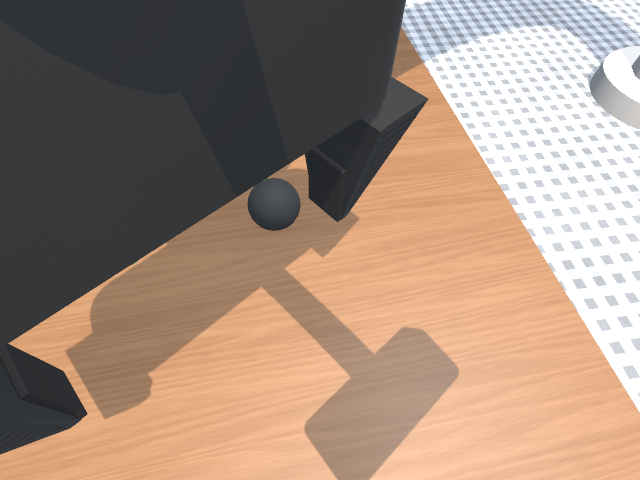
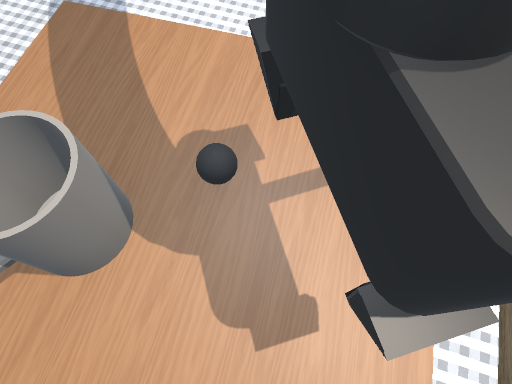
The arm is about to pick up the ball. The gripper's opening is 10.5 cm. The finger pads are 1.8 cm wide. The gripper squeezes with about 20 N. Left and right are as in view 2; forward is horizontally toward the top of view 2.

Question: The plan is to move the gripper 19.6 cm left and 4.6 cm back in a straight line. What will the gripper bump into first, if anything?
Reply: The mug
